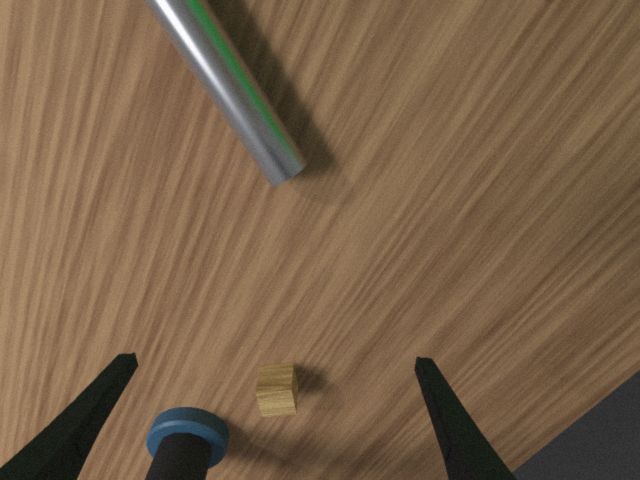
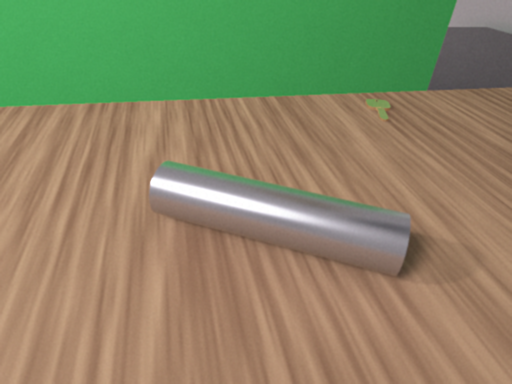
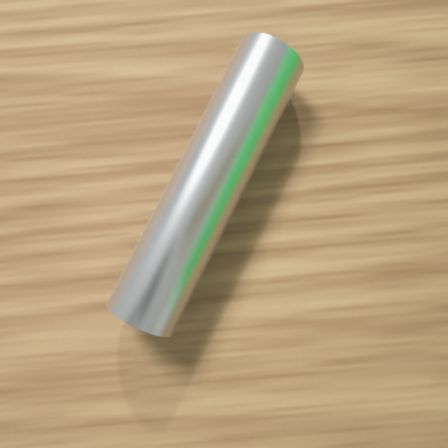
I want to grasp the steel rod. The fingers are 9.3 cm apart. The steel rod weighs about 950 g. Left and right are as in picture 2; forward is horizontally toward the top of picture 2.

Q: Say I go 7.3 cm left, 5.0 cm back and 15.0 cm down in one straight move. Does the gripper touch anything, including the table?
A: No.
